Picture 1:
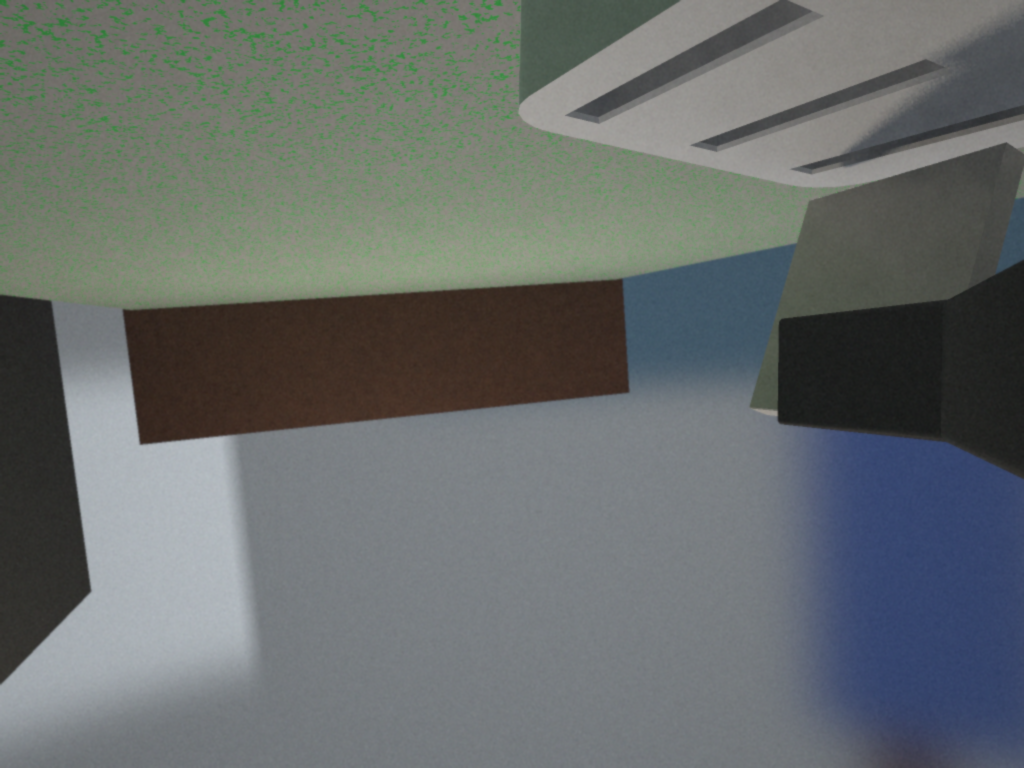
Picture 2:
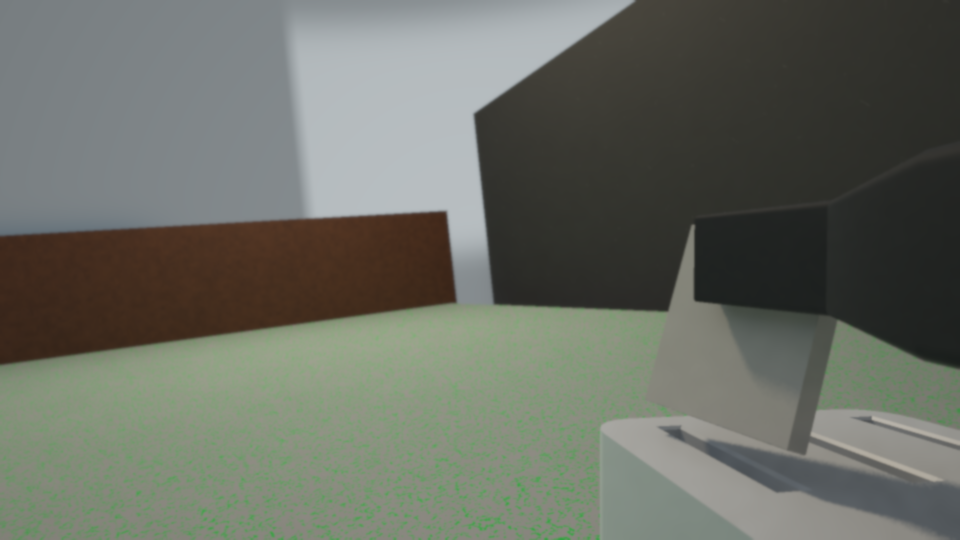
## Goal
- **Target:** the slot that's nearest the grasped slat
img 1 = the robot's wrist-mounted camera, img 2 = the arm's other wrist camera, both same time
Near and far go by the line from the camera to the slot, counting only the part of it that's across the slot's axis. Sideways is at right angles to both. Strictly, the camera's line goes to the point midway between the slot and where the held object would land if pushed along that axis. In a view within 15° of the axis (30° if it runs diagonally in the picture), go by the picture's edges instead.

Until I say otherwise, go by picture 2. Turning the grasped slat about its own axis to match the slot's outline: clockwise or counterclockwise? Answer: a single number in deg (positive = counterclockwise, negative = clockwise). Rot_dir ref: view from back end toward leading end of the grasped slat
-9.9
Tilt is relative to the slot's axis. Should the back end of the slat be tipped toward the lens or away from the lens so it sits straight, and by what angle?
Toward the lens, 12.0°
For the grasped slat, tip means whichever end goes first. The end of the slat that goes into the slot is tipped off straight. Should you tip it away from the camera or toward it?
away
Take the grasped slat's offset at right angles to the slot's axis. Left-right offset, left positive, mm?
1.3 mm
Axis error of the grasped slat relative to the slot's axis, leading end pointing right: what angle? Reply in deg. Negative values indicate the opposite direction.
-13.3
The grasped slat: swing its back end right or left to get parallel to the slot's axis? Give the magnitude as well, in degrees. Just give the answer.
Left, 13.3°
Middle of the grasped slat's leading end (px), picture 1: (902, 180)
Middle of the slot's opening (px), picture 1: (902, 144)
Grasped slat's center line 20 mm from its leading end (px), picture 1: (869, 298)
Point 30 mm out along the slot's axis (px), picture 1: (894, 336)
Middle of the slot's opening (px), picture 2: (720, 452)
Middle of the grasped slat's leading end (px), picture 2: (712, 423)
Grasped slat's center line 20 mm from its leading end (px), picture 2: (739, 319)
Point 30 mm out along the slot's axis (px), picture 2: (719, 289)
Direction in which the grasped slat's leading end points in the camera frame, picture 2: [-0.30, 0.95, -0.11]
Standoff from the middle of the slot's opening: 0.0052 m
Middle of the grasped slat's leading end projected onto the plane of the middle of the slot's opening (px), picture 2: (712, 452)
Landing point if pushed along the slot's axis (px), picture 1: (903, 147)
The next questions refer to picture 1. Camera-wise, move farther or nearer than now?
Nearer
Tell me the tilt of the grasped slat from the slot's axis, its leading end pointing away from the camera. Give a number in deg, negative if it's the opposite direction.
+14.2
